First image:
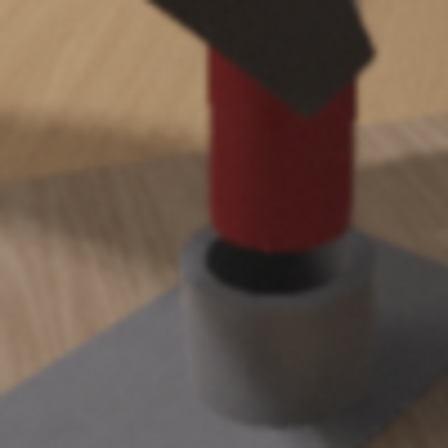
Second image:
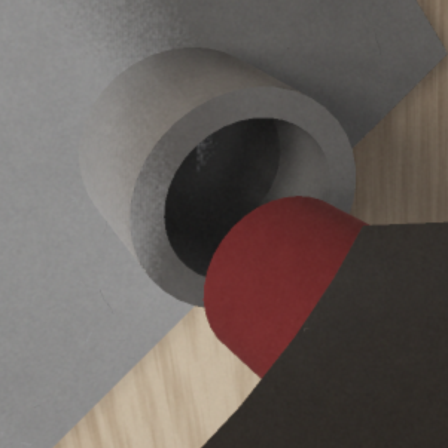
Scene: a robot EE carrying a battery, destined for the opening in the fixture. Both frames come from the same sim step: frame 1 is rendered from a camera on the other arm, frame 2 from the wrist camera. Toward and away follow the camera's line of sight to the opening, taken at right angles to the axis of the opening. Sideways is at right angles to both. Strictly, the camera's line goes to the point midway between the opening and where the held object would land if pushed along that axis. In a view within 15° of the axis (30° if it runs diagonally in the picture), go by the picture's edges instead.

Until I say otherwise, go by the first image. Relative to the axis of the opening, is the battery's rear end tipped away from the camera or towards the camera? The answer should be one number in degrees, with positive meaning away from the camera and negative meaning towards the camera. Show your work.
Leading end at (280, 220)
20 mm back along its center line: (282, 115)
If it were straight, that would be at (278, 119)
The difference has a component of 4.5 px away from the camera
At about 2.5 px/mm, that's 4.5 / 2.5 = 1.8 mm
Its rear end leans asin(1.8 / 20) = 5° that way, so its leading end points towards the camera
=> 5
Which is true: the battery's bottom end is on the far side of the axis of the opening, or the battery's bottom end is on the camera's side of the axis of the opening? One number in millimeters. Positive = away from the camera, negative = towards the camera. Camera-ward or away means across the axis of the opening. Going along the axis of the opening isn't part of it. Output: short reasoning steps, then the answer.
The first image: leading end at (280, 220), opening at (277, 255)
The second image: leading end at (284, 276), opening at (253, 201)
Let g be the gap along the axis, d the offset away from the first image's camera, and s the offset to the right in the first image
s ≈ 0.8 mm
In the first image it looks 6.4 mm out along the axis: 0.85 g + 0.53 d = 6.4
In the second image it looks 11.1 mm out along the axis: 0.55 g - 0.5 d + 0.67 s = 11.1
Solving: g = 12.3 mm, d = -7.6 mm
=> -7.6
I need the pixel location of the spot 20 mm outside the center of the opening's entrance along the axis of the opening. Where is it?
(274, 163)
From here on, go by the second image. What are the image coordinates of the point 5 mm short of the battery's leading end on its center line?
(301, 288)
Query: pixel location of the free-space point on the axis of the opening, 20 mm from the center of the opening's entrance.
(313, 252)
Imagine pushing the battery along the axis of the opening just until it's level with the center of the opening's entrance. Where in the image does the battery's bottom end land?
(250, 244)
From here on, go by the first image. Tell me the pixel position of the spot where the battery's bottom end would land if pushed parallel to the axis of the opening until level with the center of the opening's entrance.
(281, 276)
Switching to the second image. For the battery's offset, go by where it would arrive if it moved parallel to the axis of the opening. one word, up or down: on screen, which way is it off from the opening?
down
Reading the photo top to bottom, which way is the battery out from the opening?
Toward the bottom
